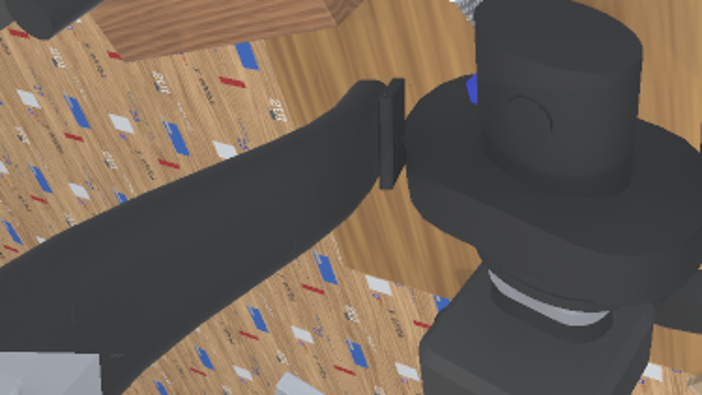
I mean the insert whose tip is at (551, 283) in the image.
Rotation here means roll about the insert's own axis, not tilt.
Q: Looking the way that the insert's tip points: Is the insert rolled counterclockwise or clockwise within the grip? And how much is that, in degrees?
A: clockwise, 29°

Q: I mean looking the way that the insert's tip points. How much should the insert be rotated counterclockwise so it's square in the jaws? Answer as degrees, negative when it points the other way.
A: 29
